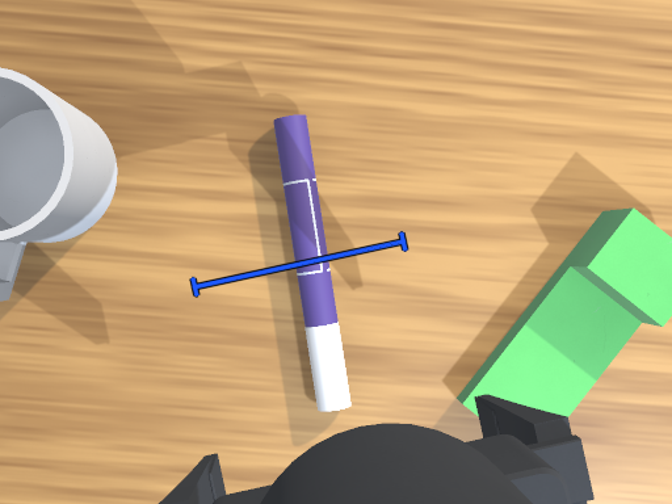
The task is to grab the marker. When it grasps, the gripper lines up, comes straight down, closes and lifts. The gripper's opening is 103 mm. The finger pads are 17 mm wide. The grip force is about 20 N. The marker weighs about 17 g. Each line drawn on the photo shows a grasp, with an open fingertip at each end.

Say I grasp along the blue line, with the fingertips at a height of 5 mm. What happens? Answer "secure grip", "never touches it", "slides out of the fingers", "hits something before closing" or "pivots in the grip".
secure grip
